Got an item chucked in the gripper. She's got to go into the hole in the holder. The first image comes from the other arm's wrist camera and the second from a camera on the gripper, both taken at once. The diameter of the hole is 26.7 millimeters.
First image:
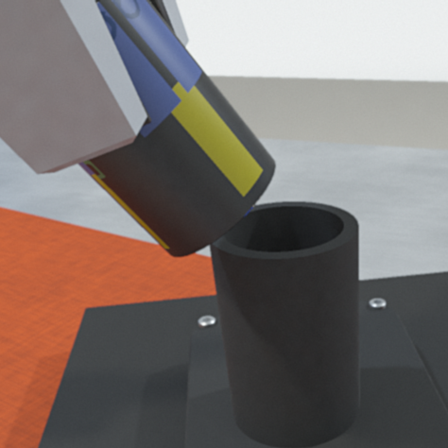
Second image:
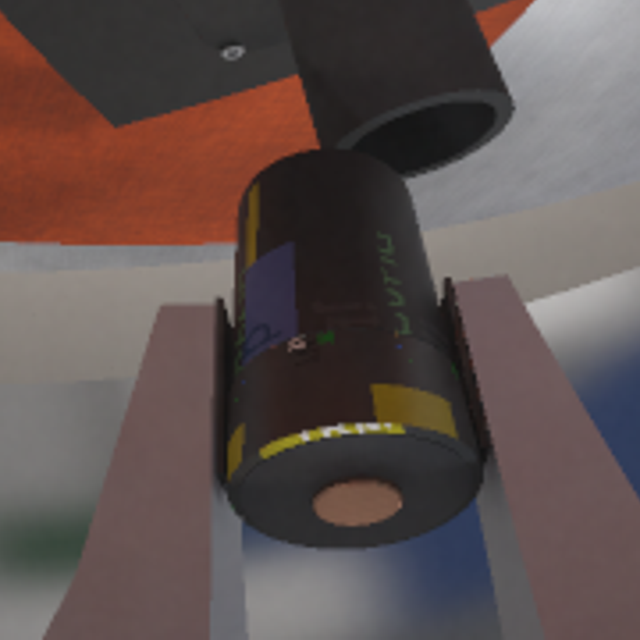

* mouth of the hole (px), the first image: [283, 227]
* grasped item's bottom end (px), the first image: [221, 207]
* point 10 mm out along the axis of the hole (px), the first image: [280, 182]
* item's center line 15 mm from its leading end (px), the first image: [164, 142]
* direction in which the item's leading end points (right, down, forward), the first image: [0.58, 0.60, 0.54]
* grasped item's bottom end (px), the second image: [326, 217]
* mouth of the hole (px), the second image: [421, 141]
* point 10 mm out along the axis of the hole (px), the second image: [441, 193]
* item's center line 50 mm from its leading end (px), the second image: [356, 496]
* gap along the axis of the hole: 11.8 mm
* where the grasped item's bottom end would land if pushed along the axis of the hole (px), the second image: [306, 148]
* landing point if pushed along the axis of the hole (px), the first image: [229, 265]
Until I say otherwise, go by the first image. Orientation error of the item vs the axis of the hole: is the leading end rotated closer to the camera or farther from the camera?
farther
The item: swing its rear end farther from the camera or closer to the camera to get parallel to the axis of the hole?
farther
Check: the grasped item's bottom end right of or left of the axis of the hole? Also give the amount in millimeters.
left, 11.9 mm
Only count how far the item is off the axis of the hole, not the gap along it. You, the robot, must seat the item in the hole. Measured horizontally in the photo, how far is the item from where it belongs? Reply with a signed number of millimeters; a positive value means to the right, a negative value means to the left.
-11.9 mm
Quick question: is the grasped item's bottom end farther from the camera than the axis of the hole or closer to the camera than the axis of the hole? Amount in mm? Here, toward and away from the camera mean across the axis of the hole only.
closer, 17.6 mm
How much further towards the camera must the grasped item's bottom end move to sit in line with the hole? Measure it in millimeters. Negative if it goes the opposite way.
-17.6
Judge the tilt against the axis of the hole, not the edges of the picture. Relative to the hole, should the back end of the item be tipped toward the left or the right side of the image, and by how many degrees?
Toward the right side, 34 degrees
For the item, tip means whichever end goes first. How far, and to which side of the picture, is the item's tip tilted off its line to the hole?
34° to the right
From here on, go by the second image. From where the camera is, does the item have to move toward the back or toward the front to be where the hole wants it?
back
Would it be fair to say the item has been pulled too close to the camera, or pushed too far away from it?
pulled
